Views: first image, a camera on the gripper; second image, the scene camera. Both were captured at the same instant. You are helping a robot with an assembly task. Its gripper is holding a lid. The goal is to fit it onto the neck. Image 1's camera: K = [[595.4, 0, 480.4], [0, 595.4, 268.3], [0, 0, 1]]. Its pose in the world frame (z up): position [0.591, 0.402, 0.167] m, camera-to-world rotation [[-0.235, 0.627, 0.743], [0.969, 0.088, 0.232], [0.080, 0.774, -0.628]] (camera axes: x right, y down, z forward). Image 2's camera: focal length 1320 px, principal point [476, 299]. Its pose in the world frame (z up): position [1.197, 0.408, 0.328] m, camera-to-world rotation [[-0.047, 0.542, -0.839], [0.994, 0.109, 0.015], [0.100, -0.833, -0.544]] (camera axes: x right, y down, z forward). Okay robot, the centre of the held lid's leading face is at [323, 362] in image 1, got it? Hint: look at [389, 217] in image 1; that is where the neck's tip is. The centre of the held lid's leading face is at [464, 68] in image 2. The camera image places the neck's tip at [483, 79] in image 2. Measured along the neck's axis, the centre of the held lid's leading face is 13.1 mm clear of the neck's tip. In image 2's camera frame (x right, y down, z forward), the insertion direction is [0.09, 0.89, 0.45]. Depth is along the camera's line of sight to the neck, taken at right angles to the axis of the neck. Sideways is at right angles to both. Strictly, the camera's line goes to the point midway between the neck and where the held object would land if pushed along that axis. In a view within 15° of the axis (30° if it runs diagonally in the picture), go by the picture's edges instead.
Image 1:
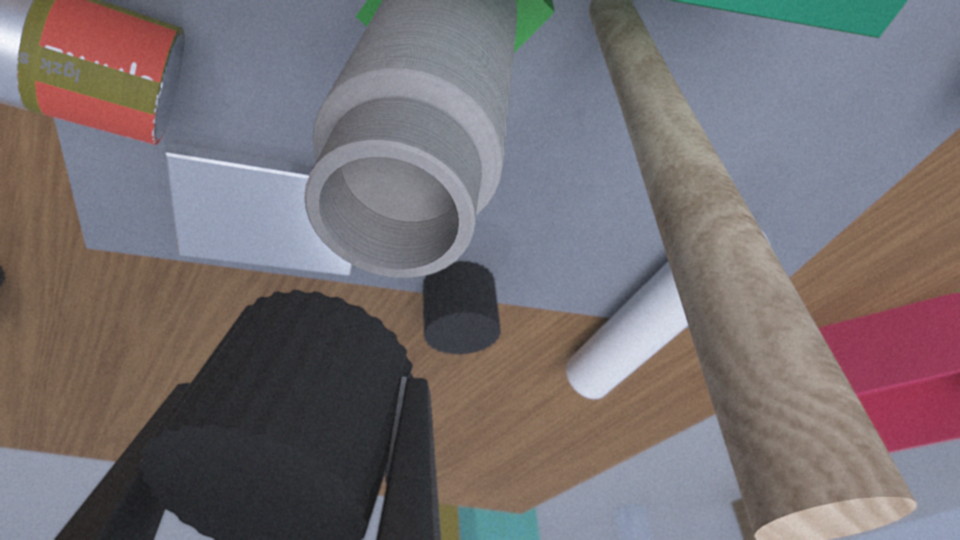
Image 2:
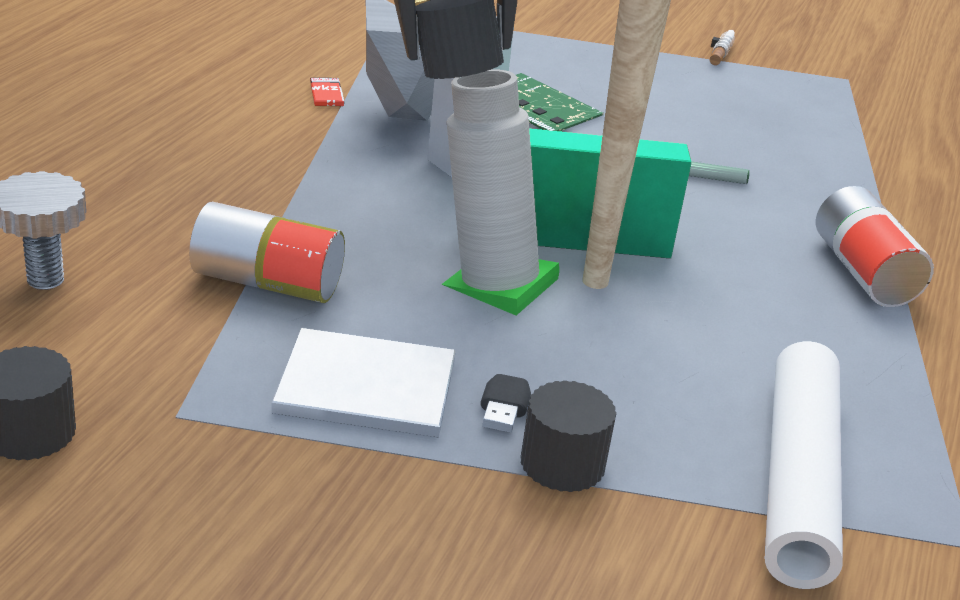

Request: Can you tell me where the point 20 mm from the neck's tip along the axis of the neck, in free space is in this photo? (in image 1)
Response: [362, 303]
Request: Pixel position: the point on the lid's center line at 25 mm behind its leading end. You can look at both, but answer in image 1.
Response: [262, 485]
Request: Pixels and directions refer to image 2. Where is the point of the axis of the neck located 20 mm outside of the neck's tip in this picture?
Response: [480, 33]
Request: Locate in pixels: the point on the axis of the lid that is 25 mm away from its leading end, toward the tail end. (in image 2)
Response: [453, 7]
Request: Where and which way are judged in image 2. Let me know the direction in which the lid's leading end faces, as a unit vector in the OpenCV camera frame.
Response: [0.17, 0.92, 0.36]
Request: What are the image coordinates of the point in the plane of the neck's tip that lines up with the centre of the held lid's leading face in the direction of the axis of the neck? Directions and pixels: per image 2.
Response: [467, 98]
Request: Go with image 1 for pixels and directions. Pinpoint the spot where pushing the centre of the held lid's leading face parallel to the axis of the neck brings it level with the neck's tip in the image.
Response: [342, 309]
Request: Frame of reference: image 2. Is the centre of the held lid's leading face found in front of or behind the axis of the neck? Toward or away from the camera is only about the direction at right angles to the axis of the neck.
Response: In front
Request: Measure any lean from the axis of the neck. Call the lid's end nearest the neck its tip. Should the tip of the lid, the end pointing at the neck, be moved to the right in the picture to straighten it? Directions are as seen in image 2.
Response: No
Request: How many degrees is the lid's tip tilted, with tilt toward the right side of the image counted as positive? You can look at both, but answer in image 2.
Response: 5°
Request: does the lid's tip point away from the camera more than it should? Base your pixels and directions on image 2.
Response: no
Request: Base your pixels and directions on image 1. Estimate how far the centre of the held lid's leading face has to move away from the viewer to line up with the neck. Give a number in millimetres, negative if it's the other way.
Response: -26.0
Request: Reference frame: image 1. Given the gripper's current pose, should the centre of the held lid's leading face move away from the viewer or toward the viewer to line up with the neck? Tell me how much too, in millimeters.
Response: Toward, 26.0 mm
